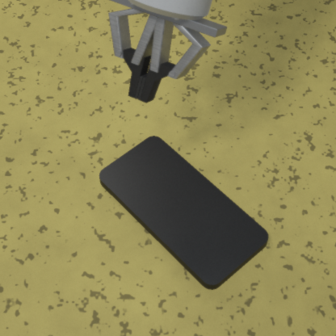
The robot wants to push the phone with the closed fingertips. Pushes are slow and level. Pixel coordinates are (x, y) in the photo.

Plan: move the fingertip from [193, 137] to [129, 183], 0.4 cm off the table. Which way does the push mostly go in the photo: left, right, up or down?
left

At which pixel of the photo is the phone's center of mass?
[180, 206]

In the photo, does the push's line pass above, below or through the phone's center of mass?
Above it

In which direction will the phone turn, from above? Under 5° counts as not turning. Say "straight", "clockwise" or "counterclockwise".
counterclockwise
